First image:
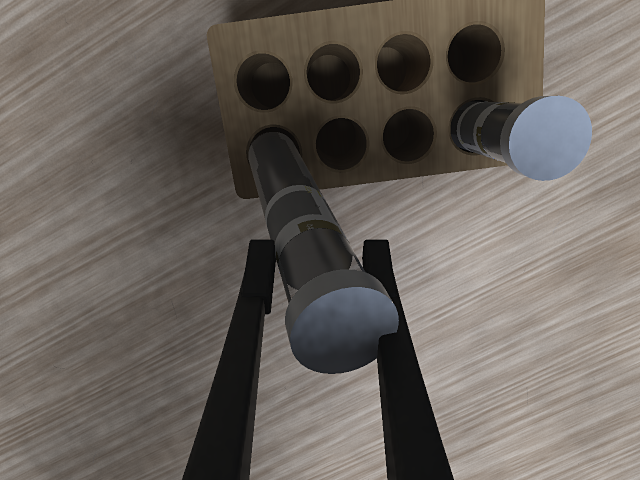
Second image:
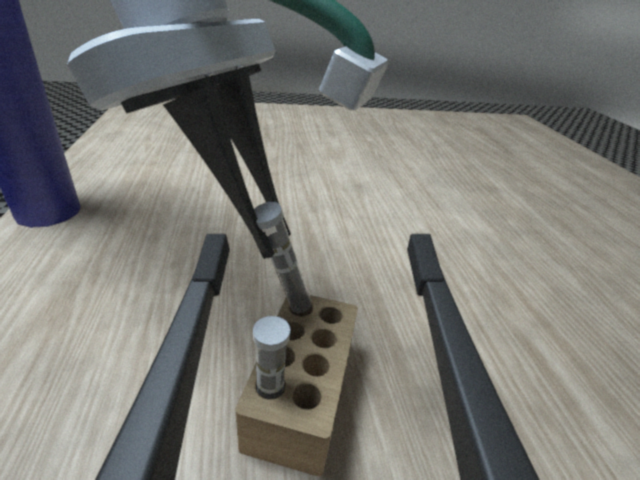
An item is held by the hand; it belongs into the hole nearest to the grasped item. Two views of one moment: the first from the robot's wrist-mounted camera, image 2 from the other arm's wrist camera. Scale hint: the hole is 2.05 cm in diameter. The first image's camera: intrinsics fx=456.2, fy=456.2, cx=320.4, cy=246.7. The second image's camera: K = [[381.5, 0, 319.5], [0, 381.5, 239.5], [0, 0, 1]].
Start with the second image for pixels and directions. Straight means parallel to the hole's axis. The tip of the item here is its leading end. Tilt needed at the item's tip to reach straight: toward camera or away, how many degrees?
Toward, 7.1°
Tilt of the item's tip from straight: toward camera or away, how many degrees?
Away, 7.1°
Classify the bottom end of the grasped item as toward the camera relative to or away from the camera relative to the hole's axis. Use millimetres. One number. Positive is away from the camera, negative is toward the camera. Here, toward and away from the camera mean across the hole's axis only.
1
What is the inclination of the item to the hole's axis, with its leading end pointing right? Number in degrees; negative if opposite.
16.6
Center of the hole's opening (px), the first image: (274, 153)
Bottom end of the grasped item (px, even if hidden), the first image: (272, 154)
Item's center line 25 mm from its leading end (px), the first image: (282, 179)
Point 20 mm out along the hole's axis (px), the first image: (270, 159)
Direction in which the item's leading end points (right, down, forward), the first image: [-0.23, -0.51, 0.83]
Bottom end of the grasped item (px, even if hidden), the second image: (301, 304)
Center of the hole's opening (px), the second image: (301, 307)
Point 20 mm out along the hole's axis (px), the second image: (302, 290)
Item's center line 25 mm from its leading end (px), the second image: (294, 286)
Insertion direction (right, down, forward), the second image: [-0.09, 0.82, 0.57]
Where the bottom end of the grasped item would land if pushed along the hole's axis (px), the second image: (301, 306)
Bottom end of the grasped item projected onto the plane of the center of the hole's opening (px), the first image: (272, 153)
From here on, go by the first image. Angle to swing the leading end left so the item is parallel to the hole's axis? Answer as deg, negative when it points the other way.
-12.0
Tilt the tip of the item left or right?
Right
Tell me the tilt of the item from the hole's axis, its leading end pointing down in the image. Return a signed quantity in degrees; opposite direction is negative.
-13.3
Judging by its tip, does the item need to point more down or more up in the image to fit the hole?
down
